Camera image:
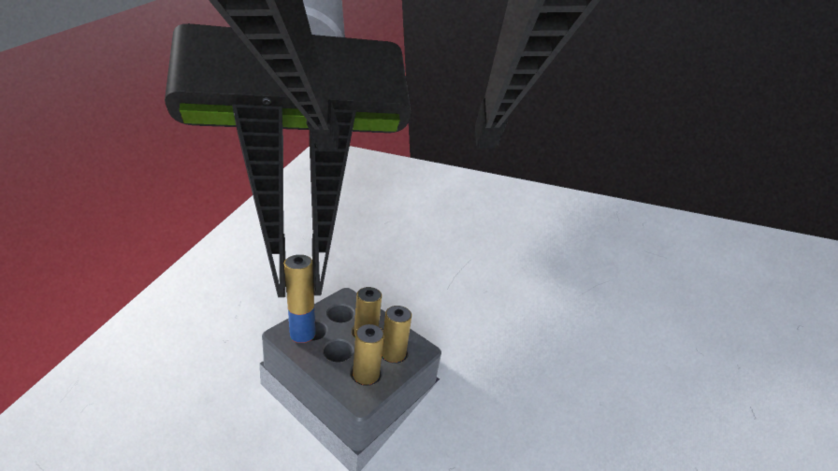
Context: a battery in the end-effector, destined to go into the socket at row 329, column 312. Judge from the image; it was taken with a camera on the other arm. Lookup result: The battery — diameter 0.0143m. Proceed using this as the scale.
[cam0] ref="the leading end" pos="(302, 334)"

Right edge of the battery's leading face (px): (315, 333)
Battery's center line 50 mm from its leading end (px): (298, 261)
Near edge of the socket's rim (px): (312, 339)
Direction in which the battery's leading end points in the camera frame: [-0.07, 0.87, 0.50]
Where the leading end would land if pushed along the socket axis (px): (302, 337)
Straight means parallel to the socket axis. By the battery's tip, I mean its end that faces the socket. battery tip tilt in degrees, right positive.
2
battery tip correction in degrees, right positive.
-2
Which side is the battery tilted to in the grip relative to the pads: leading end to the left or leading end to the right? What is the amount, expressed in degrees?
Right, 2°
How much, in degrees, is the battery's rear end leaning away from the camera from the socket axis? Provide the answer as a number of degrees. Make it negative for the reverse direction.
1
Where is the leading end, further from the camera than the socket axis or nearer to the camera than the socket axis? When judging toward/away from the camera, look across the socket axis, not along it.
Nearer
